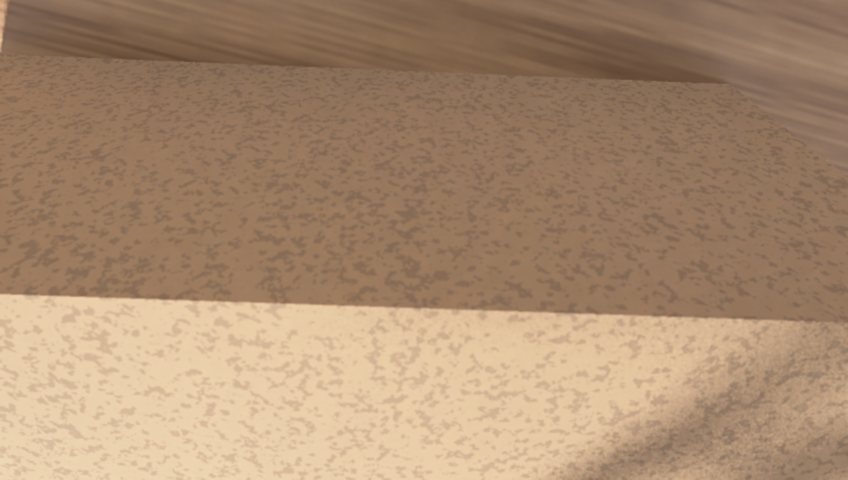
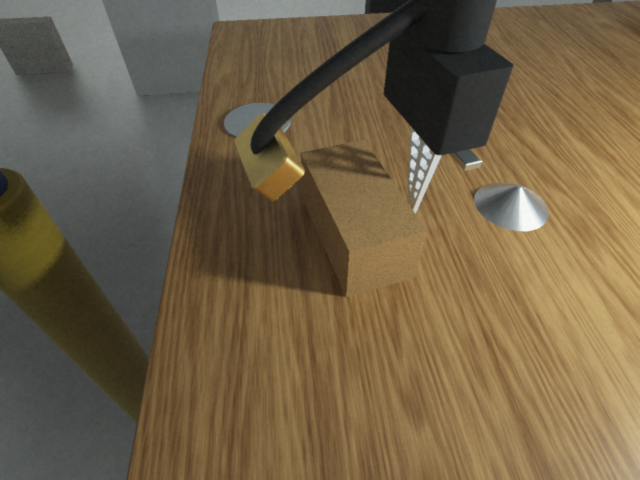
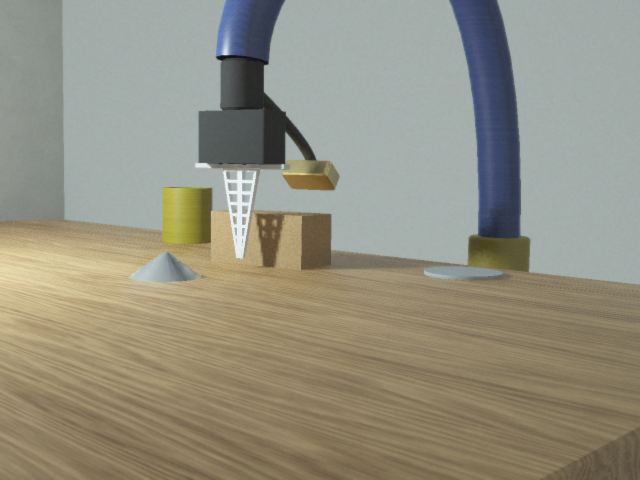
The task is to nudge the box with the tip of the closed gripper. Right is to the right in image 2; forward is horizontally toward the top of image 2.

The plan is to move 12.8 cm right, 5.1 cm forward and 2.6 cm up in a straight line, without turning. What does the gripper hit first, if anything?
Nothing
